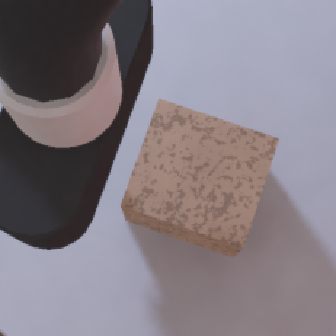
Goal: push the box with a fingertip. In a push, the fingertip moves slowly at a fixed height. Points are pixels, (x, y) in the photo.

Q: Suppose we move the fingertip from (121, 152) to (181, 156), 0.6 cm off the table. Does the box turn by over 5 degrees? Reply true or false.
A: true

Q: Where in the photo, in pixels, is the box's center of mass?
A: (197, 182)
